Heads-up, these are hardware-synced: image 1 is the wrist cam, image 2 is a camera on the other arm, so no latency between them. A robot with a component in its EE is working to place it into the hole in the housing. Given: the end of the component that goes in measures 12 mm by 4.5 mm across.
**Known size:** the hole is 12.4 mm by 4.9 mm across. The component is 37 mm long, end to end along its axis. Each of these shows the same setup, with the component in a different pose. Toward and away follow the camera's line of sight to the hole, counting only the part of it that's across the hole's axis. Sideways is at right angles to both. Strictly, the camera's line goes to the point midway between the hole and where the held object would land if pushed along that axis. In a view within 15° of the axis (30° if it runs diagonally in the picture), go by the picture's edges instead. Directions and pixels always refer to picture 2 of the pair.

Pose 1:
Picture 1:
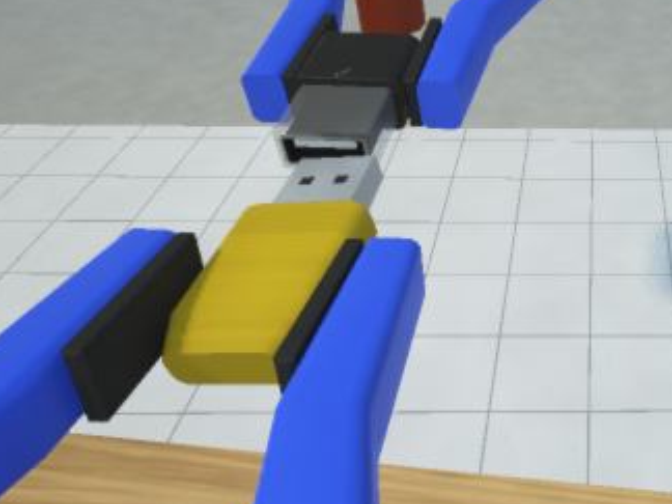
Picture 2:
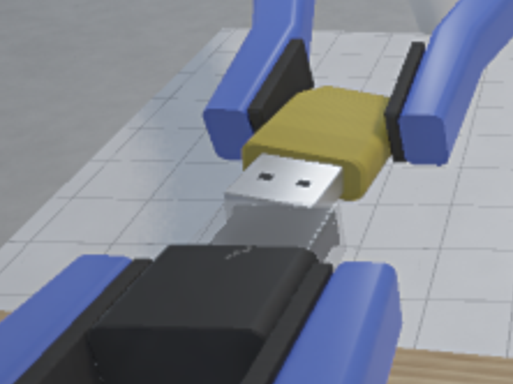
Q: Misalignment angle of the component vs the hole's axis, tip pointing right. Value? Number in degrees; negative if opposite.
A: -1.7
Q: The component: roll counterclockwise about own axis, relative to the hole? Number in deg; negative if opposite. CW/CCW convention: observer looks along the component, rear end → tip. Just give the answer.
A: +8.4

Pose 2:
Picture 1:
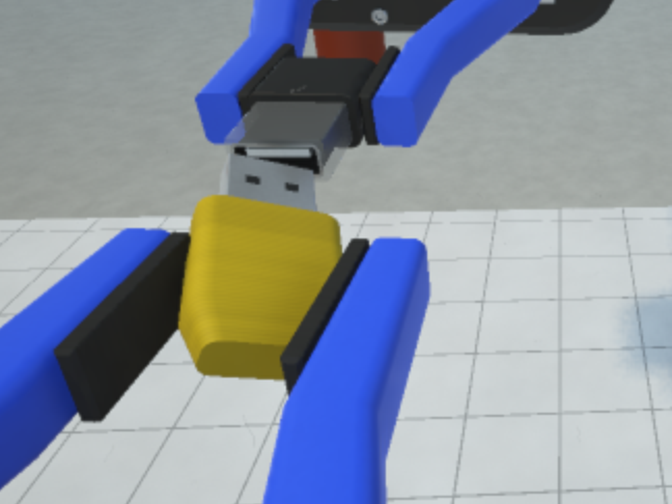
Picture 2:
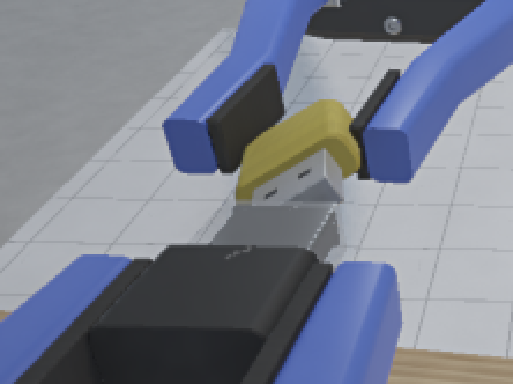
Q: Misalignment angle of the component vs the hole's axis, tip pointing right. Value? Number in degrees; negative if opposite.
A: +11.3
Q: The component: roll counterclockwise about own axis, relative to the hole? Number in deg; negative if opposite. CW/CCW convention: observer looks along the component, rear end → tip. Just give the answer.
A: -27.7

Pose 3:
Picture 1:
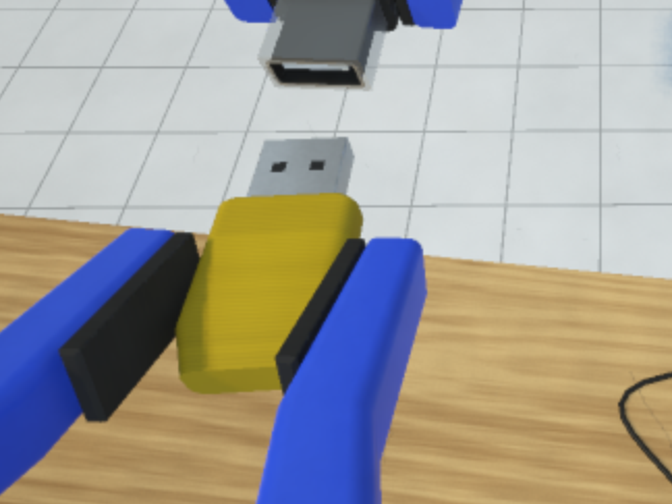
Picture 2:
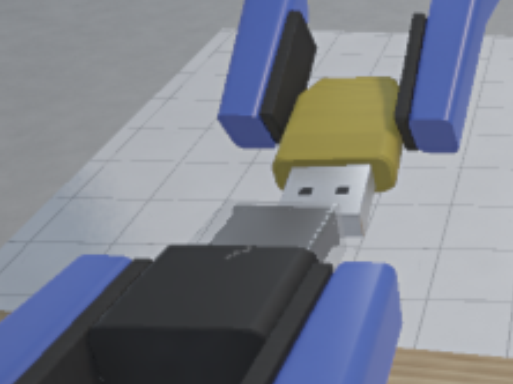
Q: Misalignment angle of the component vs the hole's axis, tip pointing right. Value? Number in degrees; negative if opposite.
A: +10.9
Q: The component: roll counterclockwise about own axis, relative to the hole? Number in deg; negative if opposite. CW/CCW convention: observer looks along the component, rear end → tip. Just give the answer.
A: -0.4

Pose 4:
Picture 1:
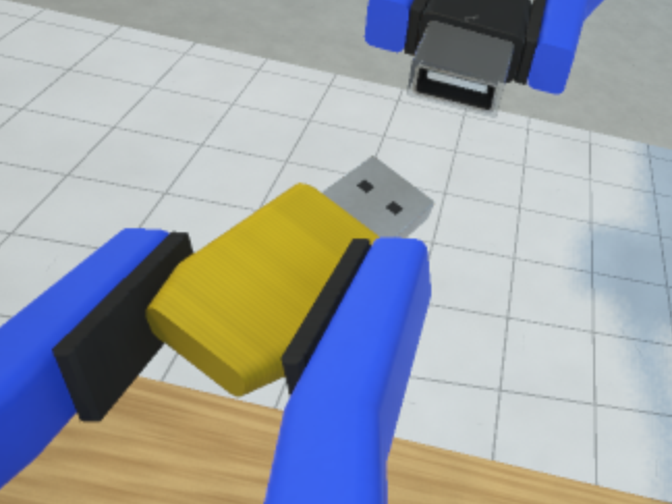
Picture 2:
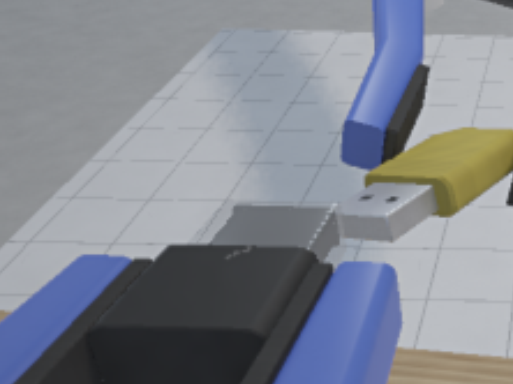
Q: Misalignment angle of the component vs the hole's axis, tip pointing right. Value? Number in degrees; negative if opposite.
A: -20.4
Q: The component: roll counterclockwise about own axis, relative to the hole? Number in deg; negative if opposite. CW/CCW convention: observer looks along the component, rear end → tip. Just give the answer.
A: -10.2

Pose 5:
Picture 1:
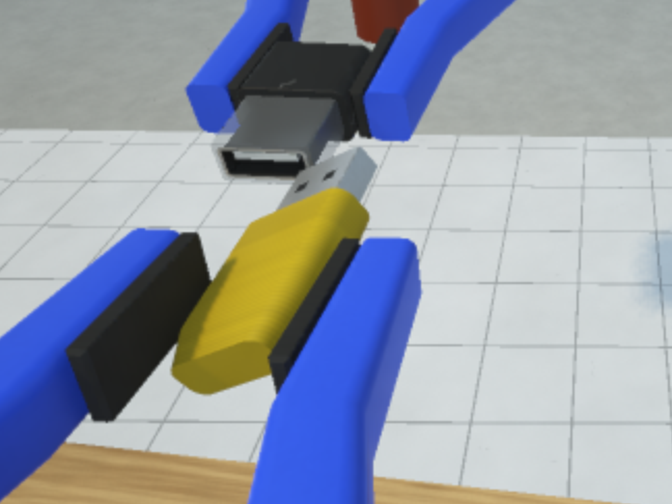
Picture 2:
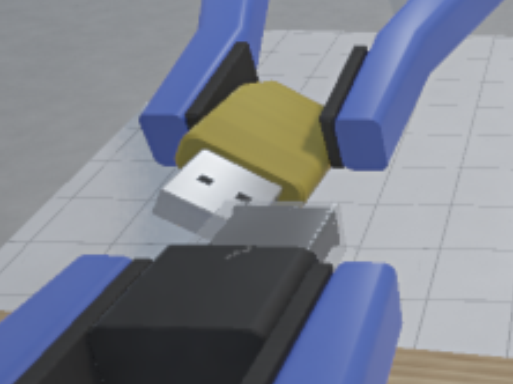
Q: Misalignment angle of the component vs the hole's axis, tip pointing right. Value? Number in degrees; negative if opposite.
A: -0.2
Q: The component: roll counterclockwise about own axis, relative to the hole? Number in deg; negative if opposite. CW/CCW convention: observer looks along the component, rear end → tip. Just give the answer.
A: +29.3

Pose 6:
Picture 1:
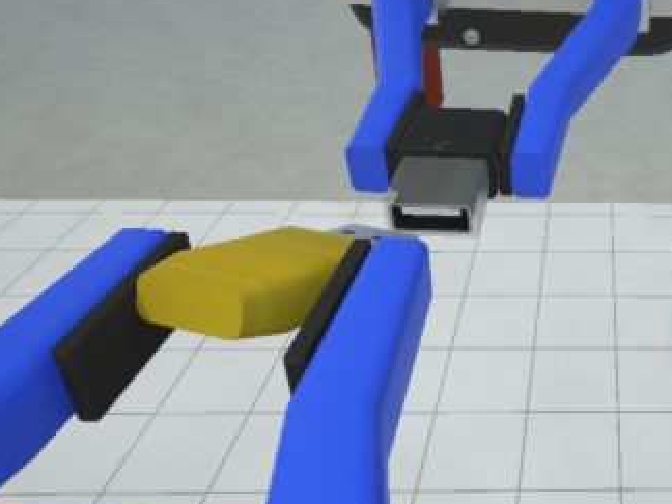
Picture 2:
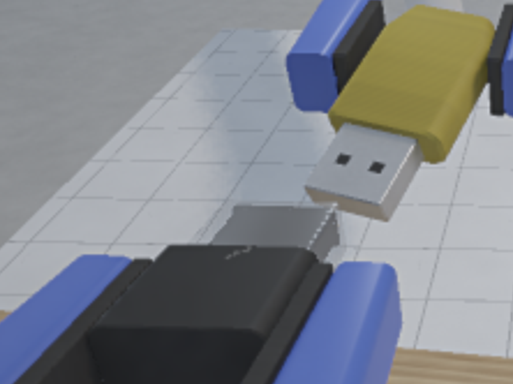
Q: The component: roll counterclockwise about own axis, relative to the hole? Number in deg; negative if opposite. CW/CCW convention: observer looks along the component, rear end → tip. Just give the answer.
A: 0.0
